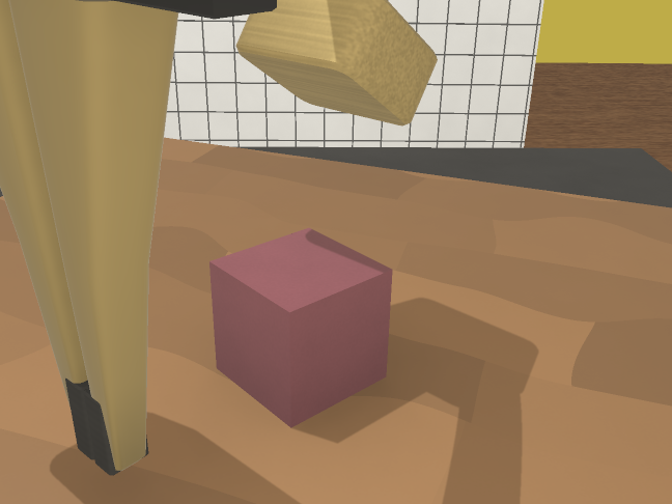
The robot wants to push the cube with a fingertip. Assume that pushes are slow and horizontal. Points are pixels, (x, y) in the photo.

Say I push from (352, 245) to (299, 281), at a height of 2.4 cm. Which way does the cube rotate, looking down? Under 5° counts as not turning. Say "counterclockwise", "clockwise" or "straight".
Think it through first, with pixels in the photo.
In the photo, it goes mostly left.
The center of mass is at (300, 321). Projected to the push's height, it's at (300, 309).
The push's line passes above the center of mass.
Pushing left, above the center of mass, turns it counterclockwise.
Answer: counterclockwise
